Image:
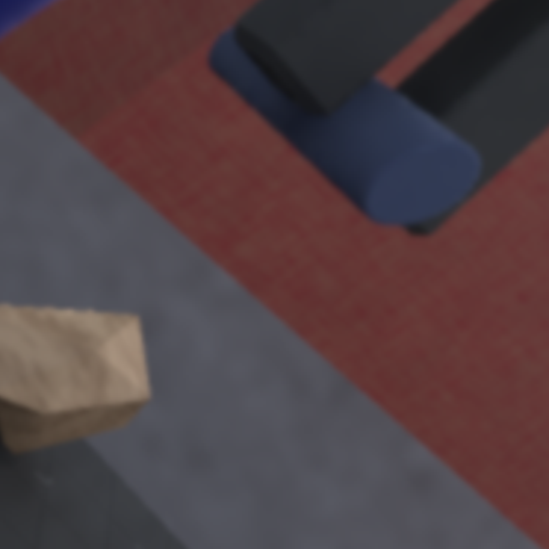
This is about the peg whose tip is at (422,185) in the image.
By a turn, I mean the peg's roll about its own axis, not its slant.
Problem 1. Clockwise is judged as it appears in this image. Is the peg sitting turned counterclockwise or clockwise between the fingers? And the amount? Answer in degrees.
clockwise, 19 degrees
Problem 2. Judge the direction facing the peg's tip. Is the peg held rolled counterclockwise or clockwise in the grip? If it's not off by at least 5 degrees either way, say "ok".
clockwise
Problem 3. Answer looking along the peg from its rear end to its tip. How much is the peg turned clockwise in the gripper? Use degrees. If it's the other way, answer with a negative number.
-19
